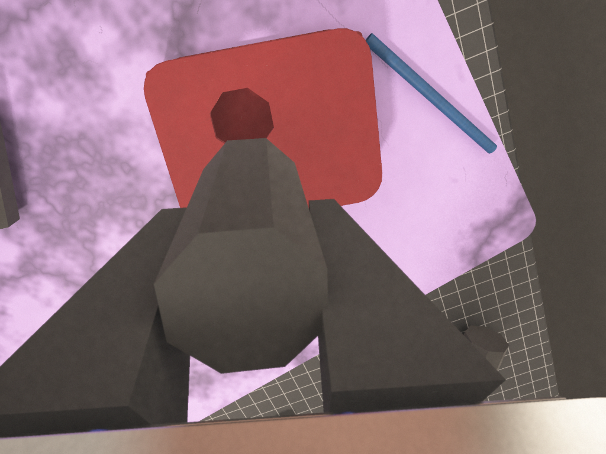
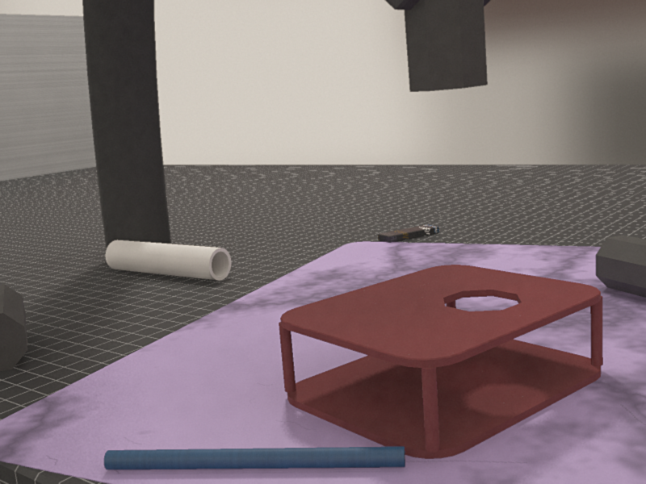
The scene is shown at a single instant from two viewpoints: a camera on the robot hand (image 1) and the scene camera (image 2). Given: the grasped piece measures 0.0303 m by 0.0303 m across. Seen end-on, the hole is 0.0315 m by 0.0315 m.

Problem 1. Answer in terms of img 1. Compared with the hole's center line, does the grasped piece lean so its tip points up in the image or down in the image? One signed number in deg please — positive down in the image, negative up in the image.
1

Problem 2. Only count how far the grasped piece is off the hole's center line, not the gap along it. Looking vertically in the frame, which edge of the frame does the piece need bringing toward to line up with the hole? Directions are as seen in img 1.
The top edge

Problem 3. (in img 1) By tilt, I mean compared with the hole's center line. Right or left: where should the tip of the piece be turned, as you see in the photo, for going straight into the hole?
right

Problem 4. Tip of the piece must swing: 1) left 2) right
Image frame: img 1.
2
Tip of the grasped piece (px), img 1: (251, 183)
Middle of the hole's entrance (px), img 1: (242, 120)
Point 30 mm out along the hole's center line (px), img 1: (237, 132)
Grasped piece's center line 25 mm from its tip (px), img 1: (249, 211)
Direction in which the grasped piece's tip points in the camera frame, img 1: [-0.10, -0.40, 0.91]
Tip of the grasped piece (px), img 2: (449, 87)
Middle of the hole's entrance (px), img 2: (481, 299)
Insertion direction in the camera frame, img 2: [0.08, 0.98, 0.20]
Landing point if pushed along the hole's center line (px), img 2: (458, 301)
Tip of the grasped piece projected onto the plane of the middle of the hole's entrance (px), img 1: (259, 129)
